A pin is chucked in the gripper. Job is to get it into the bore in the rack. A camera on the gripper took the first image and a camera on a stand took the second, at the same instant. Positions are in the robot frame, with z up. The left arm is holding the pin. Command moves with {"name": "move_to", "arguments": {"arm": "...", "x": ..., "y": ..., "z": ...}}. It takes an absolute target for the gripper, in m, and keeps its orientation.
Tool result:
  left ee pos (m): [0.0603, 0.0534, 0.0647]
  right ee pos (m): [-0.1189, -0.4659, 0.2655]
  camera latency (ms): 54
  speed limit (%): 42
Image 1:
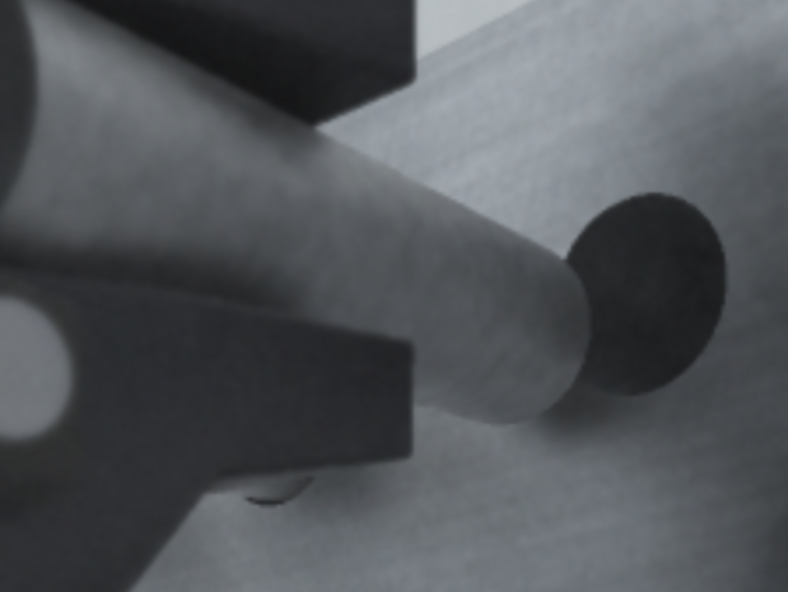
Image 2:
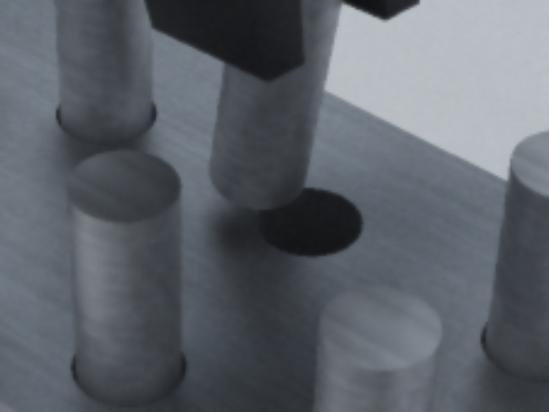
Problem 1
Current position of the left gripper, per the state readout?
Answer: [0.0603, 0.0534, 0.0647]
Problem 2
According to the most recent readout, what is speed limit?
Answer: 42%
